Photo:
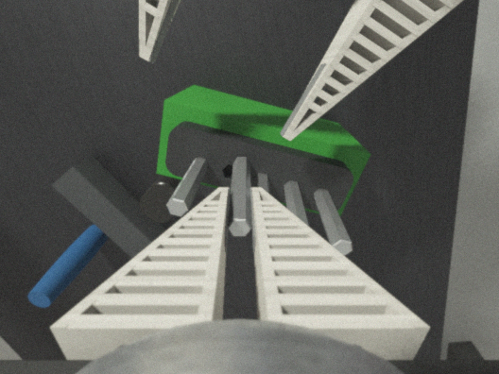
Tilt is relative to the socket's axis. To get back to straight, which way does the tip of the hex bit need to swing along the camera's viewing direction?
Away from the camera
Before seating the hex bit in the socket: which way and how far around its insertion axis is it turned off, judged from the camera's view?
counterclockwise 14°
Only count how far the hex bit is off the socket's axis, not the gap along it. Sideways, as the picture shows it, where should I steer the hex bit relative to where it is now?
Further left
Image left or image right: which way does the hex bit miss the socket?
Image right
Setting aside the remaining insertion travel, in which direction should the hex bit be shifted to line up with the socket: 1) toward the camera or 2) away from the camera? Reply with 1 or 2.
2
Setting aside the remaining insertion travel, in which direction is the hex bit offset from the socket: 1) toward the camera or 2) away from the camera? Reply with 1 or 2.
1
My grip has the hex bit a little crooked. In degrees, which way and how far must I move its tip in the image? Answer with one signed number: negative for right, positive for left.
-3°
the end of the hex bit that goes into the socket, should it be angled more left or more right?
right
